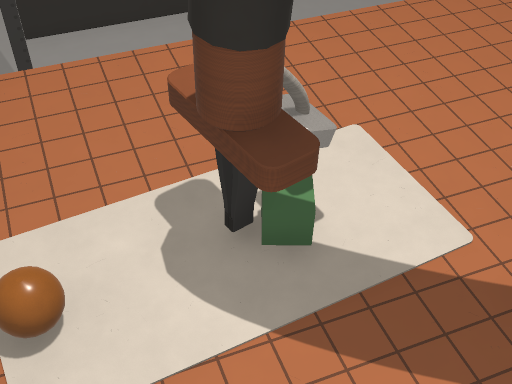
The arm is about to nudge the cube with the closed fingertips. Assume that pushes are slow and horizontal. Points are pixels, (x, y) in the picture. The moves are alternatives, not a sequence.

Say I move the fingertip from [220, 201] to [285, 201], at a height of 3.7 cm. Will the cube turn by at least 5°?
No

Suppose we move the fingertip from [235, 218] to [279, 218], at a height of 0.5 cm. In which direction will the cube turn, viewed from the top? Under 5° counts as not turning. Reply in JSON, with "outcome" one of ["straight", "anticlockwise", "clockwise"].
{"outcome": "clockwise"}

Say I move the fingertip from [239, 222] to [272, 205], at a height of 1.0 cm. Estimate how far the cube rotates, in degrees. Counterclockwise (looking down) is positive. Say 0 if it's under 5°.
-37

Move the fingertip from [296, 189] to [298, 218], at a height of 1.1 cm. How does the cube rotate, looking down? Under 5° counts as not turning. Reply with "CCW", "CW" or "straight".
CW

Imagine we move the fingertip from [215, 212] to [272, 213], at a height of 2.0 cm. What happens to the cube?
It slides along with almost no turn.

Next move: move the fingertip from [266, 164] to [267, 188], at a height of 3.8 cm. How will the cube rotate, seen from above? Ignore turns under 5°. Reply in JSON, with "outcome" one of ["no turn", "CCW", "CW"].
{"outcome": "CCW"}

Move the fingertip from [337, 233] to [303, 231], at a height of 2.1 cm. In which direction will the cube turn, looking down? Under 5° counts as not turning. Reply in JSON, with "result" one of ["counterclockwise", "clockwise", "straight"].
{"result": "clockwise"}

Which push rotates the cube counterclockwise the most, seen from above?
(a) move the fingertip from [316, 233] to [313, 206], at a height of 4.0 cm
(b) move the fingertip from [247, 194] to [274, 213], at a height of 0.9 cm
(a)
